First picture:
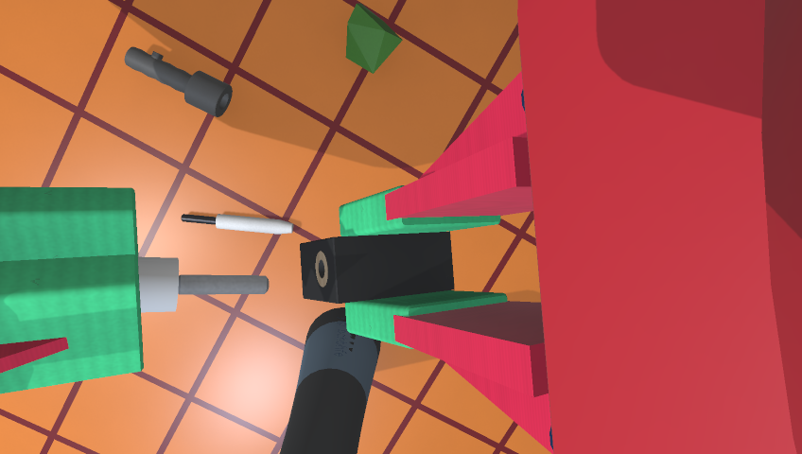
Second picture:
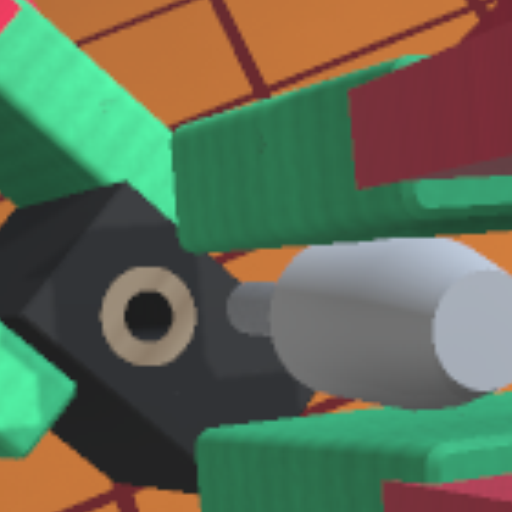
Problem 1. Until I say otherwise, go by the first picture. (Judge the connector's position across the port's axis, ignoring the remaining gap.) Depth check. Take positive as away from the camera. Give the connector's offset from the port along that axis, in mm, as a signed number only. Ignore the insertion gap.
+3
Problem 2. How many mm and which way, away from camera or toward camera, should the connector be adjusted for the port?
3 mm toward the camera.
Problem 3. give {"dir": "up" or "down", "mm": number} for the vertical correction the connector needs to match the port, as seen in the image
{"dir": "up", "mm": 2}
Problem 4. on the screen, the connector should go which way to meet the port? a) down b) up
b
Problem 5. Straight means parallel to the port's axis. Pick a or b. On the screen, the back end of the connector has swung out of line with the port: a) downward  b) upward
b
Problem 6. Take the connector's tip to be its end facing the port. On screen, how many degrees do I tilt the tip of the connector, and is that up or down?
5°, up
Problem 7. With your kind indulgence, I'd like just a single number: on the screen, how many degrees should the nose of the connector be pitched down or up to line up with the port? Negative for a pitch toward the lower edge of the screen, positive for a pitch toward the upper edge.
+5°
